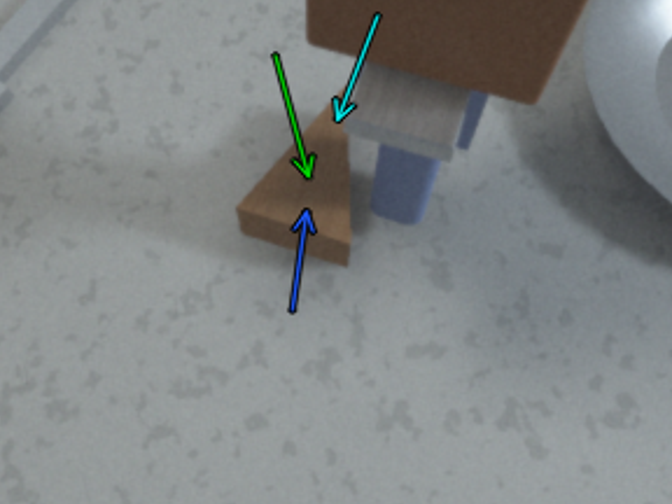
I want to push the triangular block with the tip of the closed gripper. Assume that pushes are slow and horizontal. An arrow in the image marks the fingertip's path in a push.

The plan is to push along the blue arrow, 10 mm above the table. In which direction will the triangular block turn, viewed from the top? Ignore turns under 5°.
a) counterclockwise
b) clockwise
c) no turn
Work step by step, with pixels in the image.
The push goes from (292, 310) to (306, 212).
In the image, it goes mostly up.
The center of mass is at (312, 189).
The push's line passes through the center of mass.
Pushing up, through the center of mass, slides it with almost no turn.
Answer: c
